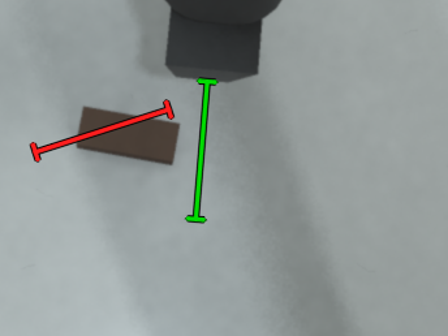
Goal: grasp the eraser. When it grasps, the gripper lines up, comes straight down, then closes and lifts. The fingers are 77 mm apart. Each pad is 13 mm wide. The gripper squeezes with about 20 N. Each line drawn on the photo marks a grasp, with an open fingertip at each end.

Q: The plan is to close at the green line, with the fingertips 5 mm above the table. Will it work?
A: No
